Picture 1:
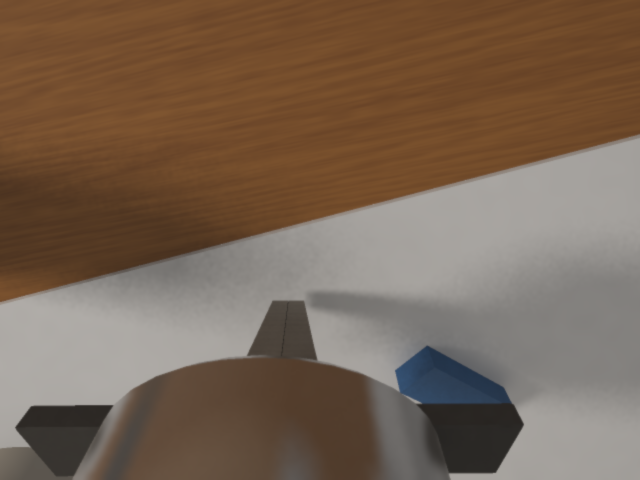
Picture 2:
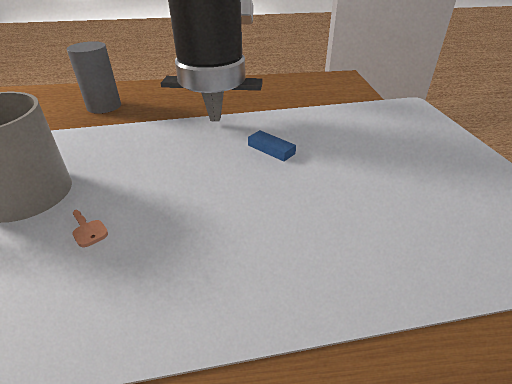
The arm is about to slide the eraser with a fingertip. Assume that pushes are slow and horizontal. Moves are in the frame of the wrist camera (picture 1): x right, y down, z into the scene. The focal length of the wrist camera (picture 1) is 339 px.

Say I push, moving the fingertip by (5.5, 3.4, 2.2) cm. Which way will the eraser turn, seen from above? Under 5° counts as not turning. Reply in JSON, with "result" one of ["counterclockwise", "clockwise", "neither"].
{"result": "neither"}
